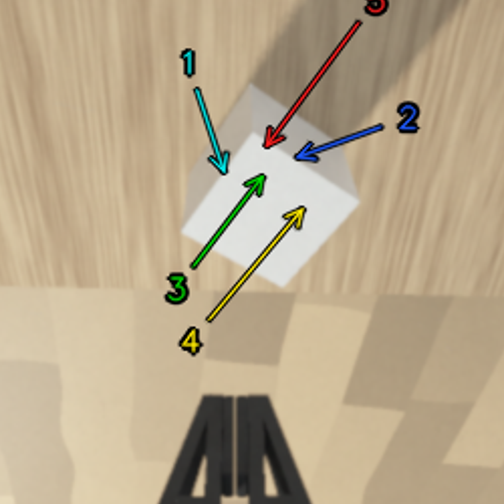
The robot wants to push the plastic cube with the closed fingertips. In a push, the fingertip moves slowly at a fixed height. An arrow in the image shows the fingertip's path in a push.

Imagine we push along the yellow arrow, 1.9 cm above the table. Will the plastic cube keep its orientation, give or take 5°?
No
